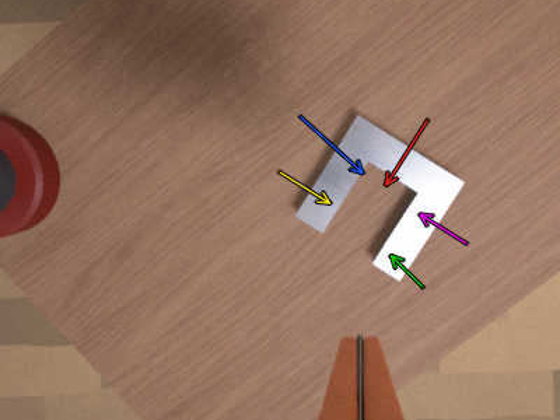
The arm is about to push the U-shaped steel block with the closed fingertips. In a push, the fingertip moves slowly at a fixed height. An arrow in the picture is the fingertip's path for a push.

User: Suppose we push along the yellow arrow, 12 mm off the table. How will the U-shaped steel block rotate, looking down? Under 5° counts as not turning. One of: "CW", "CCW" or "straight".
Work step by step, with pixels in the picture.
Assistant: The push goes from [279, 172] to [329, 203].
In the picture, it goes mostly right.
The center of mass is at [383, 190].
The push's line passes below the center of mass.
Pushing right, below the center of mass, turns it counterclockwise.
Answer: CCW
